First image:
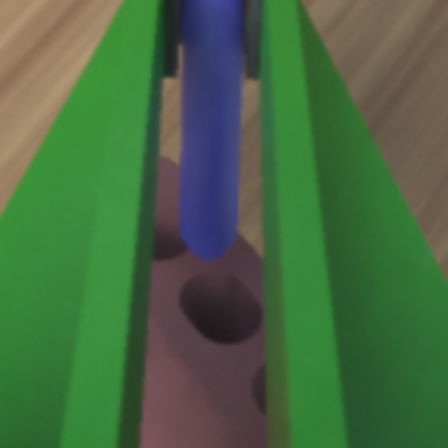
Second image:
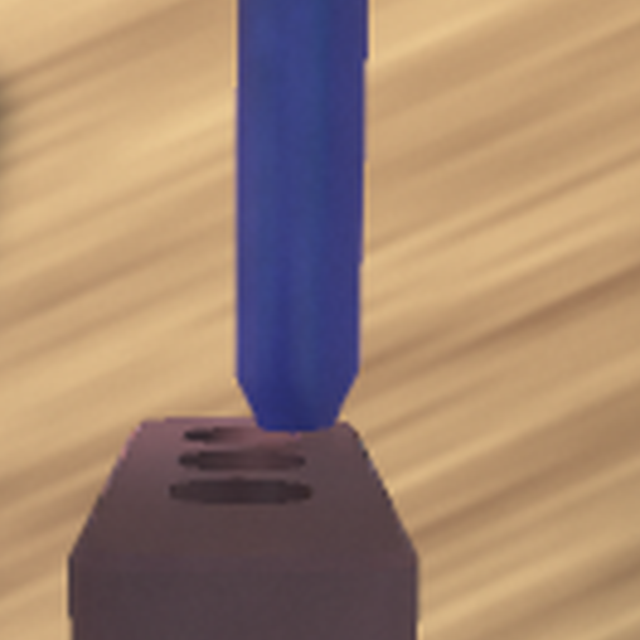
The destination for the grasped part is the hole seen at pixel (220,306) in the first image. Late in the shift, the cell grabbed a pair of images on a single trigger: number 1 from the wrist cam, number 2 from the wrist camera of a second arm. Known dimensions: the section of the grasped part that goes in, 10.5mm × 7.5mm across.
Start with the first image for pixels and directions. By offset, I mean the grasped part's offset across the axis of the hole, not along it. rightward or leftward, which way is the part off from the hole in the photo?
leftward
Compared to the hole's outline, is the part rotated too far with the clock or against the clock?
with
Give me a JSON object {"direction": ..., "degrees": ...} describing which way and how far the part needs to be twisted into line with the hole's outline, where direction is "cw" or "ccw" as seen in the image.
{"direction": "ccw", "degrees": 35}
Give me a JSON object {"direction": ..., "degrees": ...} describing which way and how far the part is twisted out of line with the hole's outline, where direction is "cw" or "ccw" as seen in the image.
{"direction": "cw", "degrees": 35}
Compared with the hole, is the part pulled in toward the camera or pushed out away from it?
Pushed out
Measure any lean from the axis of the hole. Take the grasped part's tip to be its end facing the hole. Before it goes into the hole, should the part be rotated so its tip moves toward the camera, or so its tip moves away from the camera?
It should be rotated so its tip moves toward the camera.
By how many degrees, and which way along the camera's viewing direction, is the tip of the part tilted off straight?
2° away from the camera
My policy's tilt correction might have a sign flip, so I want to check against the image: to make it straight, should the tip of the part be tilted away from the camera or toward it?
The tip should be tilted toward the camera.
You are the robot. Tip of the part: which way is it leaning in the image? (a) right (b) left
b
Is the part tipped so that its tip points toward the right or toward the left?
Its tip points toward the left.
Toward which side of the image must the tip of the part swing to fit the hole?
Right
